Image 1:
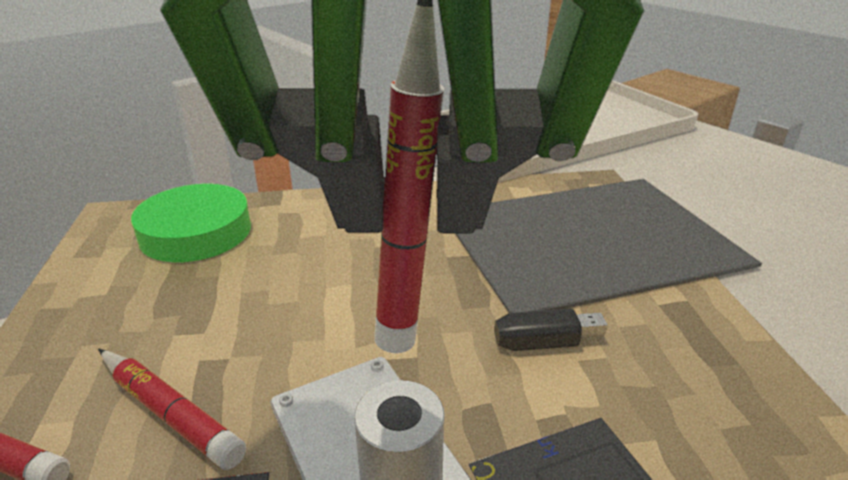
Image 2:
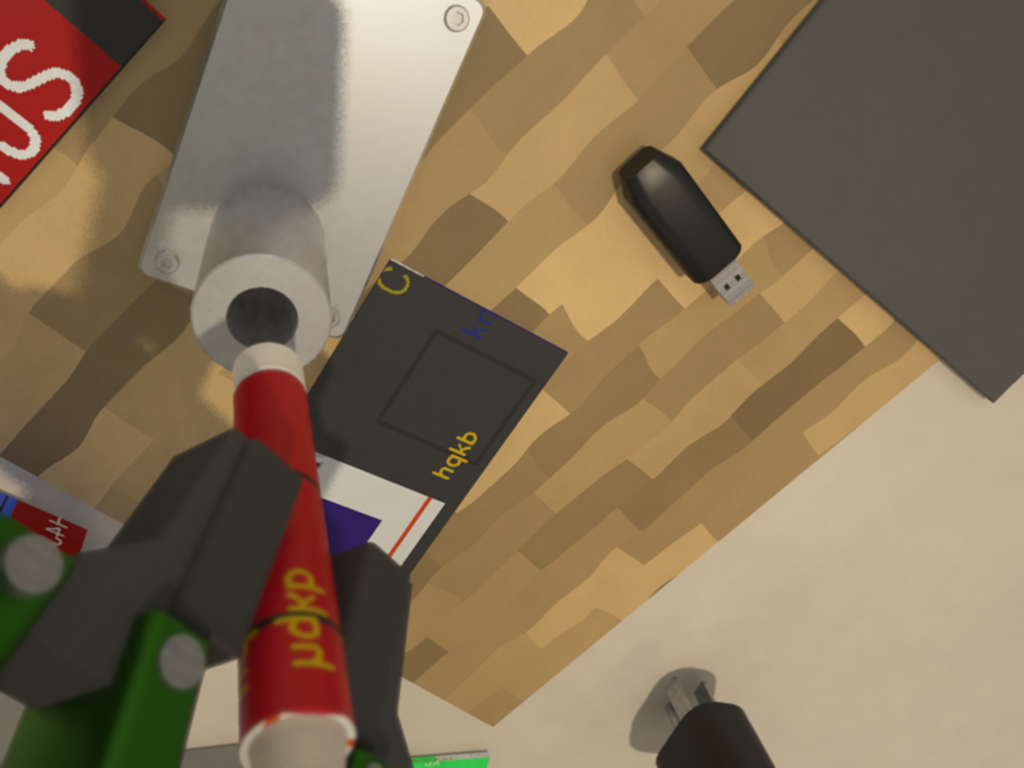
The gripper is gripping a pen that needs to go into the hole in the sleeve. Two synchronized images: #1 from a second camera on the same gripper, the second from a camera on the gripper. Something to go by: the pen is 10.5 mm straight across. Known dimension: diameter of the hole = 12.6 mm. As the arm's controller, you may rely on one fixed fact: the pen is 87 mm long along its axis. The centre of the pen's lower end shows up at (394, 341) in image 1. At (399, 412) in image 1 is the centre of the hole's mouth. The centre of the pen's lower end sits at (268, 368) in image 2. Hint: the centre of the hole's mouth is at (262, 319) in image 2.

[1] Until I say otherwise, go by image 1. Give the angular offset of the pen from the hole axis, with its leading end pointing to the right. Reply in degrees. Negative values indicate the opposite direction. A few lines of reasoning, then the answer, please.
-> Leading end at (394, 341)
50 mm back along its center line: (410, 164)
If it were straight, that would be at (388, 163)
The difference has a component of 22.1 px to the right
At about 4.75 px/mm, that's 22.1 / 4.75 = 4.7 mm
Its back end leans asin(4.7 / 50) = 5° that way, so its leading end points to the left
Final answer: -5
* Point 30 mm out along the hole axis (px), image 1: (396, 328)
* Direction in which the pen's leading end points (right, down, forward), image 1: [-0.09, 0.84, 0.53]
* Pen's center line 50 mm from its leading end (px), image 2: (287, 610)
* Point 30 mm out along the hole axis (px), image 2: (256, 402)
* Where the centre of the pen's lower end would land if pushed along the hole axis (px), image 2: (271, 307)
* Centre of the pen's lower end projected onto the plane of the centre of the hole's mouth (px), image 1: (397, 405)
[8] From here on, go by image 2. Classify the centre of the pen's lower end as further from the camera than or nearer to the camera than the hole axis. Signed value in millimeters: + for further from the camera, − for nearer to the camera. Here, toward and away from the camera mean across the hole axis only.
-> -2.4
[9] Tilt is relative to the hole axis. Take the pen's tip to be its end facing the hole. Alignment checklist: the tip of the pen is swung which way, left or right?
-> left
